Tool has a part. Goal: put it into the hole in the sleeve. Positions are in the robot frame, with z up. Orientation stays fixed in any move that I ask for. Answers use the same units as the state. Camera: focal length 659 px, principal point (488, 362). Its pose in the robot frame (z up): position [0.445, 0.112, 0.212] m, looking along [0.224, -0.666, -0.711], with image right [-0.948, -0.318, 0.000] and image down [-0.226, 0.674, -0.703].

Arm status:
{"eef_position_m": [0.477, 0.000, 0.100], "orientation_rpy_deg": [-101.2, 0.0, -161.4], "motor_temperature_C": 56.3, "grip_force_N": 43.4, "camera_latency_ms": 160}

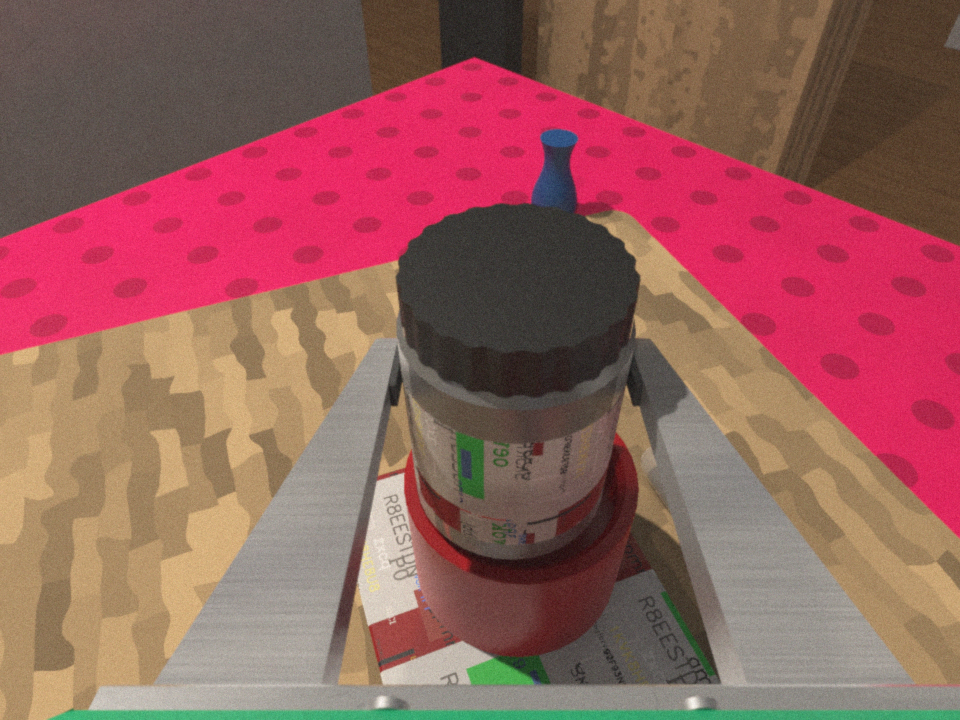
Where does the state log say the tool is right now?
[0.477, 0.000, 0.100]

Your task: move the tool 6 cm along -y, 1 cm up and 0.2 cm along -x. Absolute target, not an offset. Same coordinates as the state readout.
[0.475, -0.060, 0.110]
